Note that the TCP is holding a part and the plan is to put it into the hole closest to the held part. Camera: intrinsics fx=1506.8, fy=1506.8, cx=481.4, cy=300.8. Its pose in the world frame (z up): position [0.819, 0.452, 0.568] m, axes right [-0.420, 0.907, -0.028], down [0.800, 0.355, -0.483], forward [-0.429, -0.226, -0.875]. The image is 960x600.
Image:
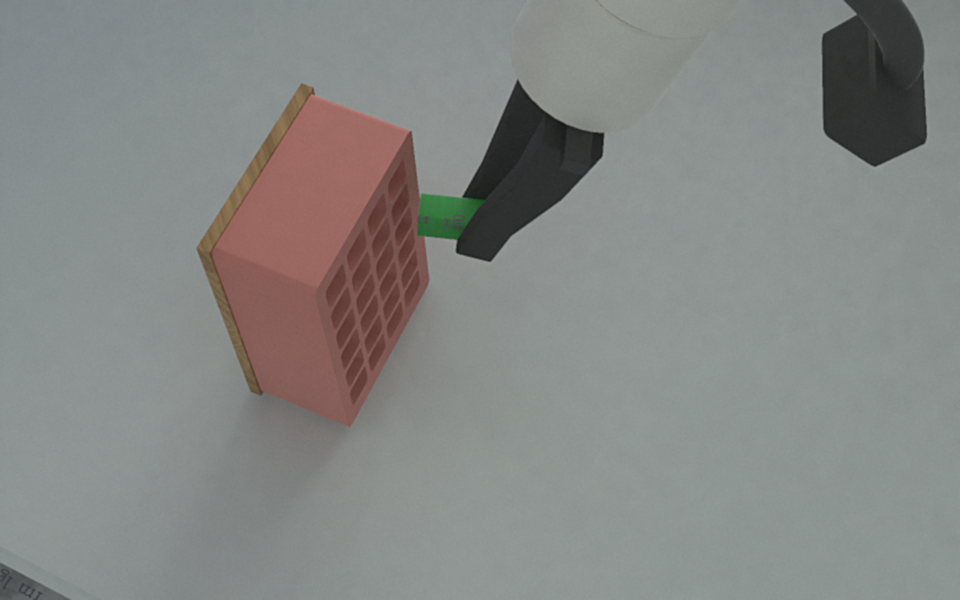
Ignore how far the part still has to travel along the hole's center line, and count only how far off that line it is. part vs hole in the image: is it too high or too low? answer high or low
low

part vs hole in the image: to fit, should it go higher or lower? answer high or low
high

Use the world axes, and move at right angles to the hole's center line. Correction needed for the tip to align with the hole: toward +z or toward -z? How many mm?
1.8 mm +z

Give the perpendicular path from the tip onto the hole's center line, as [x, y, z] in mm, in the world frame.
[0.0, 0.0, 1.8]

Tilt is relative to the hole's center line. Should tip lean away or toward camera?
away

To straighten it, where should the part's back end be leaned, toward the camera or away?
It should be leaned toward the camera.

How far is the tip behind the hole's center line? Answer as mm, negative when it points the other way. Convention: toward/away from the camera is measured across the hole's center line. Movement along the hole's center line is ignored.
1.6

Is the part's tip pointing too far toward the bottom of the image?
Yes

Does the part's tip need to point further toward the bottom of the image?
No

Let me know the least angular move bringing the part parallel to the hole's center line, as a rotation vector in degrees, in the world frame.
[4, 0, -19]

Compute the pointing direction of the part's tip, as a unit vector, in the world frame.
[0.33, -0.94, 0.08]

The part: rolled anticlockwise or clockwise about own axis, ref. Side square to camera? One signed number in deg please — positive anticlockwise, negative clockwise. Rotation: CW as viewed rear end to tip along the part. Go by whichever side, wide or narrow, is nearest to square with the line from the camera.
-31.8
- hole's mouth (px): x=400, y=205
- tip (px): x=419, y=214
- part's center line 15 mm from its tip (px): x=454, y=218
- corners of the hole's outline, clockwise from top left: x=407, y=181, x=409, y=201, x=393, y=228, x=391, y=209
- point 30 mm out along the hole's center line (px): x=464, y=229
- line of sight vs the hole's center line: 72.8°
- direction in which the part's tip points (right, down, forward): [-0.99, -0.11, 0.00]
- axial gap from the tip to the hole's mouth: 8.7 mm
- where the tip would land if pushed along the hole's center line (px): x=400, y=207
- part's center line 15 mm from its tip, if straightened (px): x=451, y=226
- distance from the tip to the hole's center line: 1.8 mm
